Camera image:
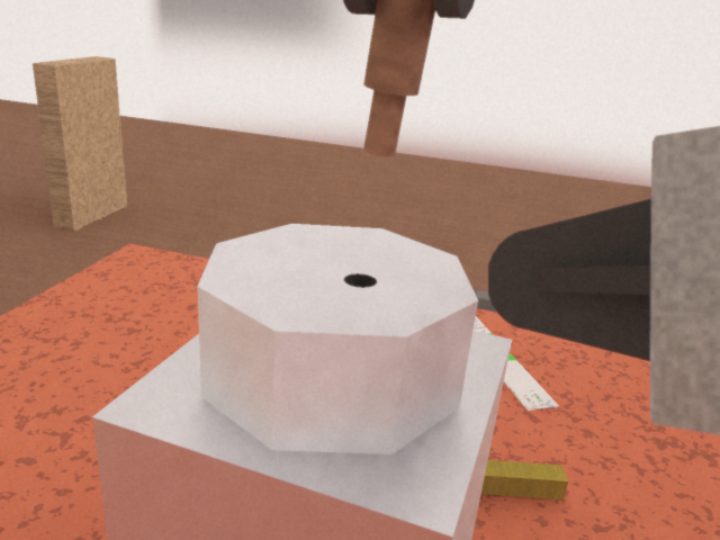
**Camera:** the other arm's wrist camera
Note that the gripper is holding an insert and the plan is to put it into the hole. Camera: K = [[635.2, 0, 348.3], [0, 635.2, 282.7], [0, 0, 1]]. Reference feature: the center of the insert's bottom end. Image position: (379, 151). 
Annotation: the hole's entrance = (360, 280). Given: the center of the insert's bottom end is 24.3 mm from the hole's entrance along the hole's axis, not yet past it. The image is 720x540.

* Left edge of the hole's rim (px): (343, 279)
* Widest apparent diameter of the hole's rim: 34 px
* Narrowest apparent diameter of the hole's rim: 14 px
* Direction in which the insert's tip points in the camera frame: [-0.16, 0.88, 0.45]
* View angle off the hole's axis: 66°
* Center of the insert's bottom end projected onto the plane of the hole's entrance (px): (367, 281)
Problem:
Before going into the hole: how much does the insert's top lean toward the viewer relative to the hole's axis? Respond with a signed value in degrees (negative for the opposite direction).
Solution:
2
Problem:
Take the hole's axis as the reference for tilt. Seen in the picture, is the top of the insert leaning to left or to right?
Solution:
right
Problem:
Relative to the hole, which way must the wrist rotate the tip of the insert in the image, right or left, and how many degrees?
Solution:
Right, 5 degrees
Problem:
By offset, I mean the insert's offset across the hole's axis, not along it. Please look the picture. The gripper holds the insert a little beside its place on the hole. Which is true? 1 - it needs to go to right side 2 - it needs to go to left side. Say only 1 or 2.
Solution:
2
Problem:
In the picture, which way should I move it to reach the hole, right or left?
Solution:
left
